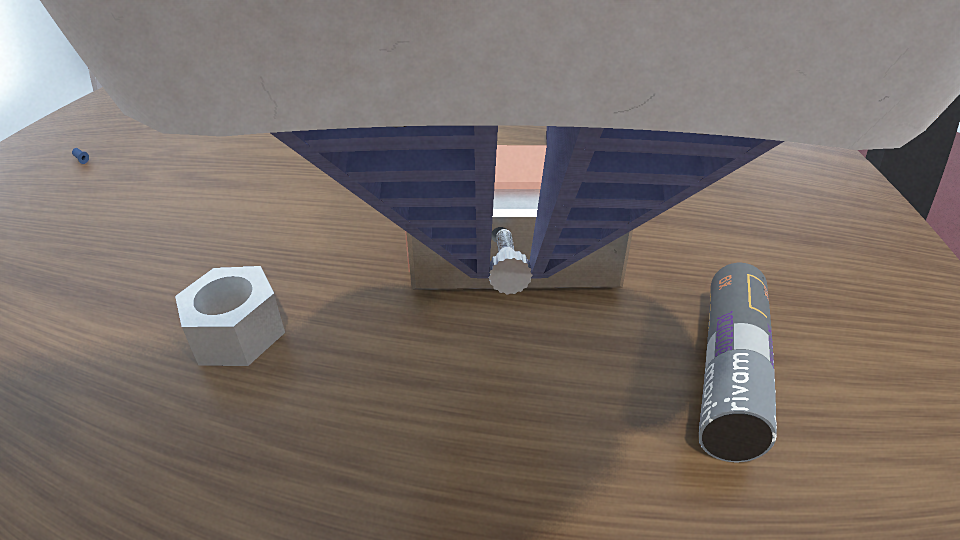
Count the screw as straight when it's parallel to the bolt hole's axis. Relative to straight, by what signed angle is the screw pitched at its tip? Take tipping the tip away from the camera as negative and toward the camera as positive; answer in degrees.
-1.9°
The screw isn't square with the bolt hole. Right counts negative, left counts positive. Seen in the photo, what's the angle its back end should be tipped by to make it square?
1.6°
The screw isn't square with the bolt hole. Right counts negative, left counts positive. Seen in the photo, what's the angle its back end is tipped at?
-1.6°
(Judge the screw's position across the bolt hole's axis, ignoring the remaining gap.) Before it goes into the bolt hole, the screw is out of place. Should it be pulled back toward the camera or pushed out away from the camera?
Pushed out
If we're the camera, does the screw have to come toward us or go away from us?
away from us
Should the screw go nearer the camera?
No
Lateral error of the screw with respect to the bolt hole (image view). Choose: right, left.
Right
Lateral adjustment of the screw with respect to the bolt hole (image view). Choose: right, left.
Left
